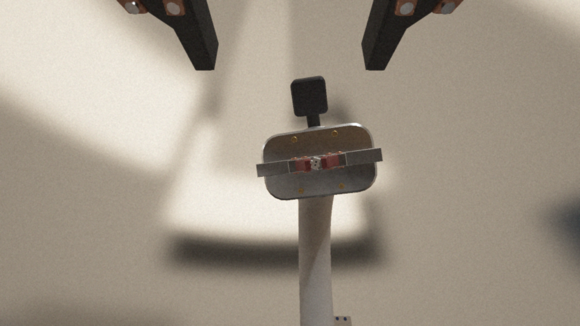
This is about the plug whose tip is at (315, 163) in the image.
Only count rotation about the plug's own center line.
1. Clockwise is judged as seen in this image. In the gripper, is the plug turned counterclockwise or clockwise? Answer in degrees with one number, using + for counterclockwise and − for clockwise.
-22
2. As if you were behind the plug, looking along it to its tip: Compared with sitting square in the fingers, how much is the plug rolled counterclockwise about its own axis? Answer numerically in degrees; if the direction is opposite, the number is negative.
22
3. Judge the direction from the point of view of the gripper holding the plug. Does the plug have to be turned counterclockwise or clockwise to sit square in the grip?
clockwise
